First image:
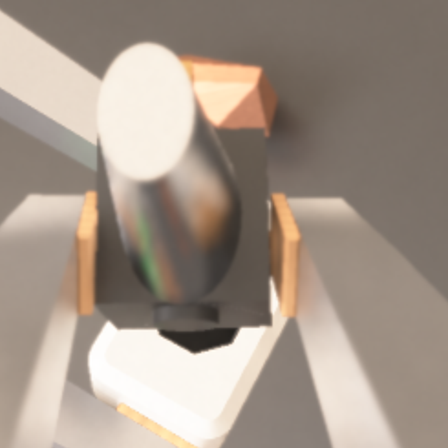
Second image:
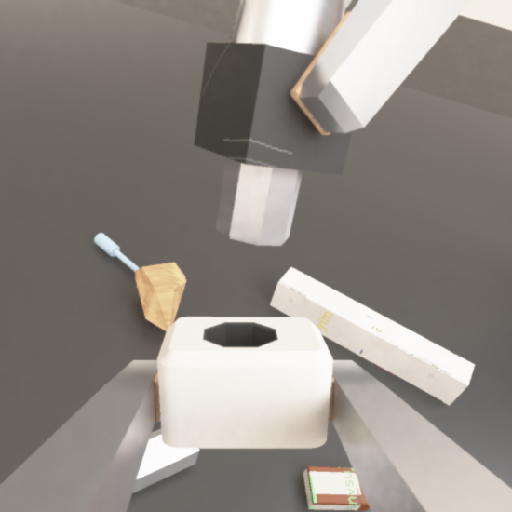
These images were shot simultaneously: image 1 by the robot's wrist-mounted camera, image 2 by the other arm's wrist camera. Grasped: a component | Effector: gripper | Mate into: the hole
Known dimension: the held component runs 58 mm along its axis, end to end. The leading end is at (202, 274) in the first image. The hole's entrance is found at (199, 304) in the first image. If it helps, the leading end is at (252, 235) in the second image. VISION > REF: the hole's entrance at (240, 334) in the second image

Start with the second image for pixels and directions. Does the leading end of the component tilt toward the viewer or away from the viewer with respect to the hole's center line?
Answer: away
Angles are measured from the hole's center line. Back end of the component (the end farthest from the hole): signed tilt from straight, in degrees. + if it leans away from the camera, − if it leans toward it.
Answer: -4°
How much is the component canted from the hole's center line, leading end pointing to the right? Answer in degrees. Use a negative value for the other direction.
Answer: -9
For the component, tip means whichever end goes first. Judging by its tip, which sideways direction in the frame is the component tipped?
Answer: Left
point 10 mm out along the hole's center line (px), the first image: (204, 283)
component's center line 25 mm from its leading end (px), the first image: (184, 223)
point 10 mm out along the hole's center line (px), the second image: (240, 283)
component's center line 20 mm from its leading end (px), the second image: (273, 116)
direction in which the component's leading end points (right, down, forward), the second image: [-0.16, 0.89, 0.42]
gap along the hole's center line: 19 mm
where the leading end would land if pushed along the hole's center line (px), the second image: (250, 334)
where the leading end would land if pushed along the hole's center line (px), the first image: (192, 315)
